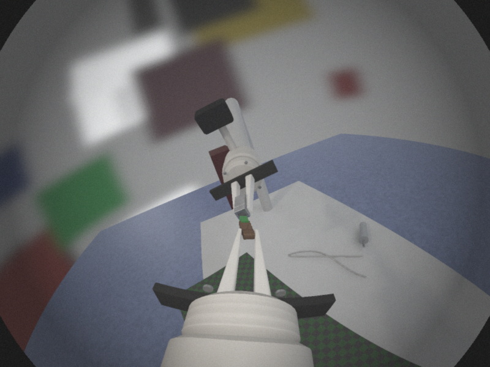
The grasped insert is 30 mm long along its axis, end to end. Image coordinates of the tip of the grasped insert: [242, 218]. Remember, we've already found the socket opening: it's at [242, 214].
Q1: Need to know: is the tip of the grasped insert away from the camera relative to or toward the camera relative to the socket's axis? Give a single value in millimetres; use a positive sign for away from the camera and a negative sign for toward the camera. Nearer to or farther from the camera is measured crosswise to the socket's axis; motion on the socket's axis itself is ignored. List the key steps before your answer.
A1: Tip at [242, 218], socket at [242, 214]
Gap along the axis ≈ 8.5 mm
Pushed straight in, it lands at [242, 213]
Its miss has a component of 1.1 px toward the camera
Scale that way ≈ 0.77 px/mm
Offset = 1.1 / 0.77 = 1.4 mm
Answer: -1.4

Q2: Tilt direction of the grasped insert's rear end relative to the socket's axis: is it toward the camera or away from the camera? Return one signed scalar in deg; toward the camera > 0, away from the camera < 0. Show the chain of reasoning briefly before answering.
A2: Tip at [242, 218]
20 mm back along its center line: [247, 230]
If it were straight, that would be at [242, 232]
The difference has a component of 1.8 px toward the camera
At about 0.81 px/mm, that's 1.8 / 0.81 = 2.2 mm
Its rear end leans asin(2.2 / 20) = 6° that way, so its tip points away from the camera
Answer: 6

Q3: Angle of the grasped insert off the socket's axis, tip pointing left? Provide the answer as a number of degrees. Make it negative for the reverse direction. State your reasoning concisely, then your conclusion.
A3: Tip at [242, 218]
20 mm back along its center line: [247, 230]
If it were straight, that would be at [242, 232]
The difference has a component of 4.3 px right
At about 1.13 px/mm, that's 4.3 / 1.13 = 3.8 mm
Its rear end leans asin(3.8 / 20) = 11° that way, so its tip points left
Answer: 11

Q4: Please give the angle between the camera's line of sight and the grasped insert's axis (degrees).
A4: 34°

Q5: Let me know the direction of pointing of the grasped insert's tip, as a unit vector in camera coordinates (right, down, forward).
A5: [-0.20, -0.35, 0.91]

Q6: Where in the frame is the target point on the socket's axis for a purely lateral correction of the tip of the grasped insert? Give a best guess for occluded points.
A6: [242, 220]
